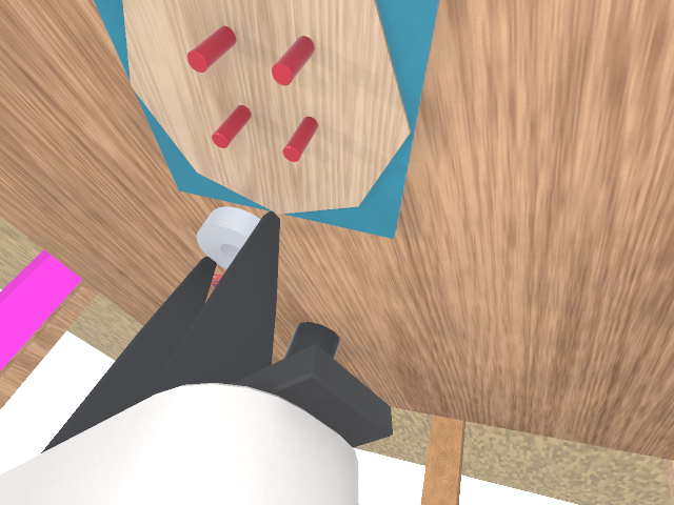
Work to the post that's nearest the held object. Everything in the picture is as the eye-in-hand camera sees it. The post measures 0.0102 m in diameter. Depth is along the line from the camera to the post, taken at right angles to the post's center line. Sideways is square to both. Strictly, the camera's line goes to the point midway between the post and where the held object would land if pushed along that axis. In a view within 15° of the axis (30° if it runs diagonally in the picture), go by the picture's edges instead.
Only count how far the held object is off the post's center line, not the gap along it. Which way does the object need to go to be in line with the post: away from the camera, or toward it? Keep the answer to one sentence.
It needs to go away from the camera.

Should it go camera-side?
No.
